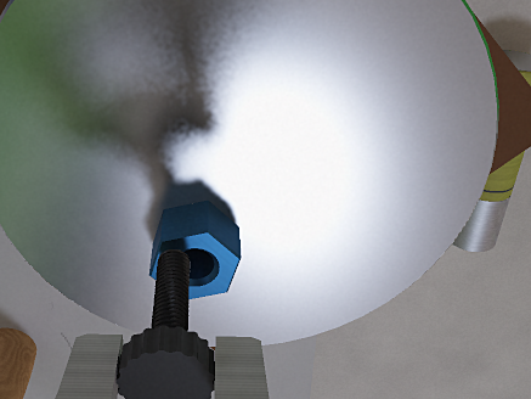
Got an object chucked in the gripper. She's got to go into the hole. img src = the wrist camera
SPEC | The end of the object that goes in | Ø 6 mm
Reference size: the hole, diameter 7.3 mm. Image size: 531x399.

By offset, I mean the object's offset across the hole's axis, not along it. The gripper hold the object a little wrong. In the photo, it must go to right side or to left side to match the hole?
Right side
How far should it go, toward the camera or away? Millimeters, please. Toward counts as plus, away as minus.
-3 mm
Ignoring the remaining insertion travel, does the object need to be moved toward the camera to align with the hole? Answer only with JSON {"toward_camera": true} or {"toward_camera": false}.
{"toward_camera": false}
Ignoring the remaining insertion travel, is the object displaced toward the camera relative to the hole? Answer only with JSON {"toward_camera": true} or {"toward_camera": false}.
{"toward_camera": true}
